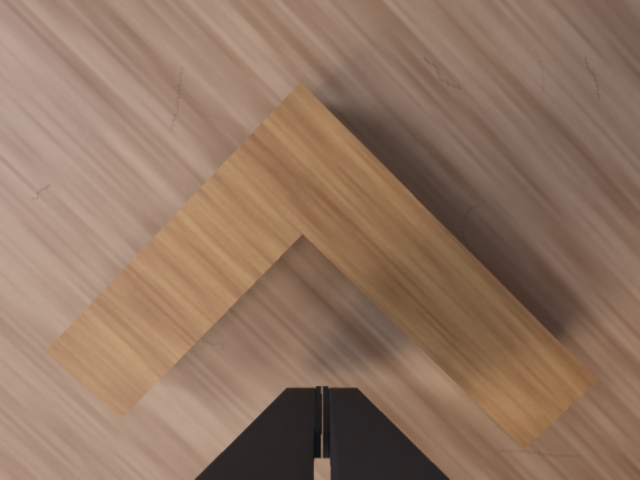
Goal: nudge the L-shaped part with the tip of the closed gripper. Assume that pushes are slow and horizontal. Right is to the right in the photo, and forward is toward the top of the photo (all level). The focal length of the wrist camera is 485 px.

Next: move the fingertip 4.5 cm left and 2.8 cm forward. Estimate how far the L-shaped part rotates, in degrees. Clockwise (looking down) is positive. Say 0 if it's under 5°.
22
